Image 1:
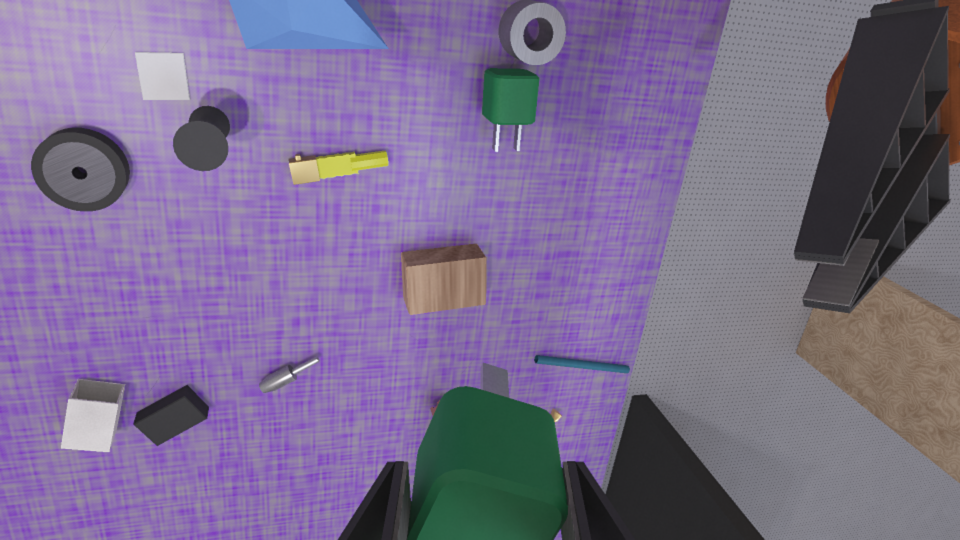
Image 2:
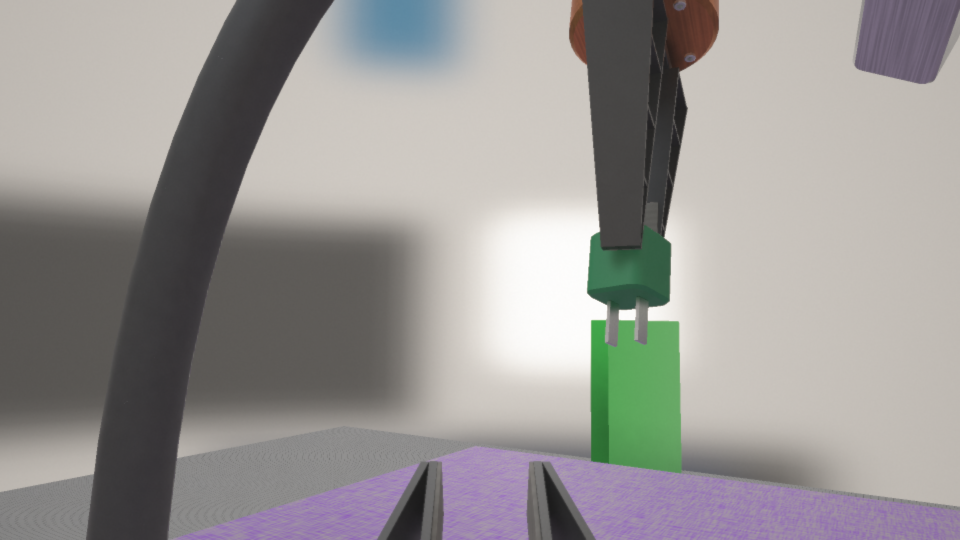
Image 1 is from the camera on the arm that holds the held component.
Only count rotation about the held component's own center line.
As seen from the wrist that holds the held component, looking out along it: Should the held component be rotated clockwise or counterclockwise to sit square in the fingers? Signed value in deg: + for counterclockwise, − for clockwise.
+21
